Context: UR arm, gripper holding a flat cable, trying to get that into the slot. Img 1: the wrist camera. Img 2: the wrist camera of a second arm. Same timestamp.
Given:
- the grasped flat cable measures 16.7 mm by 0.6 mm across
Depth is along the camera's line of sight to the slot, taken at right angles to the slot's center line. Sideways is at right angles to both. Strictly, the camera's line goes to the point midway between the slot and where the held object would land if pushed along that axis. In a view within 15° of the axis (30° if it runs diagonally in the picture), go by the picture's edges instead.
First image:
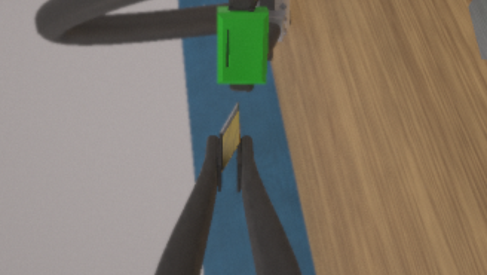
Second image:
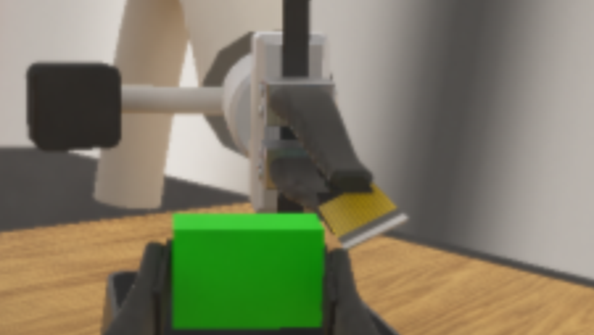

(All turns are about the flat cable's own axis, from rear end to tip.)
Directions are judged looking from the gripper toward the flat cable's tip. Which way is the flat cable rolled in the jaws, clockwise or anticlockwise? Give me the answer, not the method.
clockwise
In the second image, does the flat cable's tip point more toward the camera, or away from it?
toward
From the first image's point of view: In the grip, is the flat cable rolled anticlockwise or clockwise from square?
clockwise
